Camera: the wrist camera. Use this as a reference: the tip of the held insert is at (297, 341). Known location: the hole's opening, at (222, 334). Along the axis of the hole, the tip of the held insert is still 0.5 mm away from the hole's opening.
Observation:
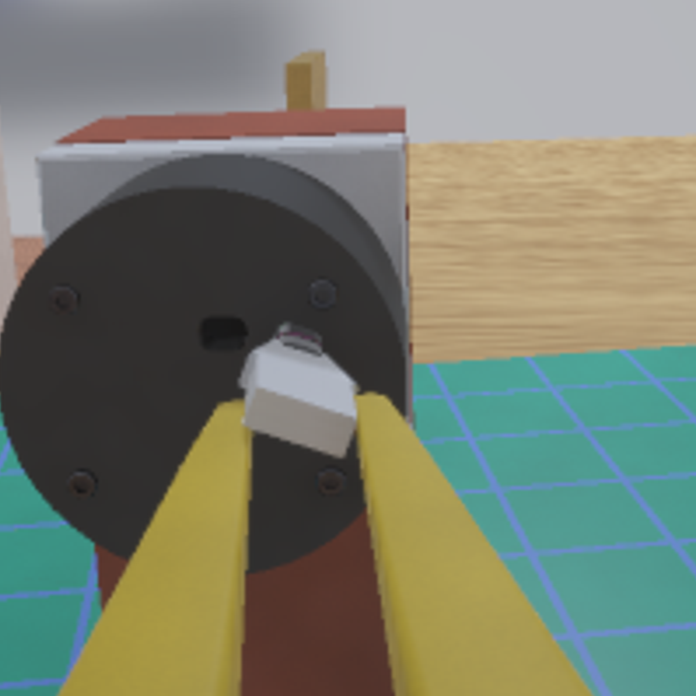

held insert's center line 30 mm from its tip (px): (300, 411)
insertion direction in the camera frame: [0.07, -0.24, 0.97]
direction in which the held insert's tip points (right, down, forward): [-0.03, -0.24, 0.97]
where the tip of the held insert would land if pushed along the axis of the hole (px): (297, 340)
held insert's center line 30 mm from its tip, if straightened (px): (278, 411)
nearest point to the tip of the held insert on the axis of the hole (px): (222, 335)

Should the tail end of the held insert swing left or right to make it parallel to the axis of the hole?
left

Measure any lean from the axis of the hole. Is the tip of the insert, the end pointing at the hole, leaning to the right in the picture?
No

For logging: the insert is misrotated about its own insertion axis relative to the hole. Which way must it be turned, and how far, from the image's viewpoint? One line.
counterclockwise 22 degrees

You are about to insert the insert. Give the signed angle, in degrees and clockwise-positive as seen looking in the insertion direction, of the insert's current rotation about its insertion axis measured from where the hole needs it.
+22°

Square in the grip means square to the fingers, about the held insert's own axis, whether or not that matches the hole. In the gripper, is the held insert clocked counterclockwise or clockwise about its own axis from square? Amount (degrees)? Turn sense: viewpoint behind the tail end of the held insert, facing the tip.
clockwise, 22°
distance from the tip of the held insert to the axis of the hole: 12.3 mm
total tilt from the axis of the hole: 6°
